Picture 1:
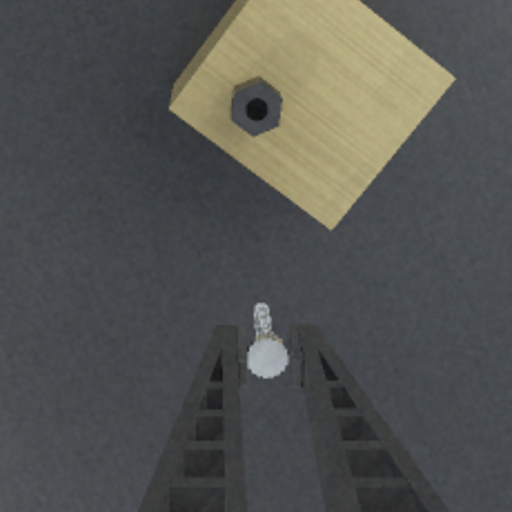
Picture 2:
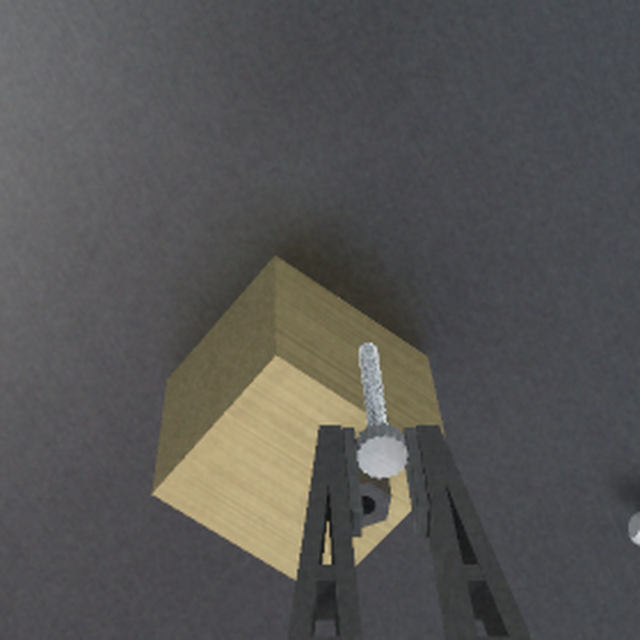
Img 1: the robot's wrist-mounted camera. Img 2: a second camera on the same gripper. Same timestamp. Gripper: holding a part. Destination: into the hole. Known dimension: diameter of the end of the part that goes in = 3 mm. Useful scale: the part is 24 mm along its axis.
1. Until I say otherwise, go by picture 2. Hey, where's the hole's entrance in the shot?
(364, 505)

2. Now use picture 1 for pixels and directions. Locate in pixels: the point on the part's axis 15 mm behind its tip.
(264, 338)

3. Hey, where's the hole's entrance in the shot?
(256, 109)

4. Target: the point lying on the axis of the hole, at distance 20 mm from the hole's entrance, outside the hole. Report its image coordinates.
(261, 129)

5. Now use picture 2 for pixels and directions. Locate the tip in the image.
(367, 350)

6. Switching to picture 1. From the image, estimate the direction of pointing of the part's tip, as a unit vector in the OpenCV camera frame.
[0.00, -0.32, 0.95]

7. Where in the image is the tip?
(261, 310)

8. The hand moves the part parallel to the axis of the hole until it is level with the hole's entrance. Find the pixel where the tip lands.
(259, 298)

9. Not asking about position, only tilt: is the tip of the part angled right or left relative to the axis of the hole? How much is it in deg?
0.0°

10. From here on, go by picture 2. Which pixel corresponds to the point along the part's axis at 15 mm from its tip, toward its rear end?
(376, 413)

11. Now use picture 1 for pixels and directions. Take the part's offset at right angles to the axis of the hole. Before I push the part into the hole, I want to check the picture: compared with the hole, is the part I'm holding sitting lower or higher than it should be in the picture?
lower

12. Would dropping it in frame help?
No

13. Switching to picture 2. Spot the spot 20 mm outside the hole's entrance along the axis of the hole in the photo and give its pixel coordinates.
(374, 600)

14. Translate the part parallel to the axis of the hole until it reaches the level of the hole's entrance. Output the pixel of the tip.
(364, 325)

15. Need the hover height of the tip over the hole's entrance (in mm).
6.7 mm
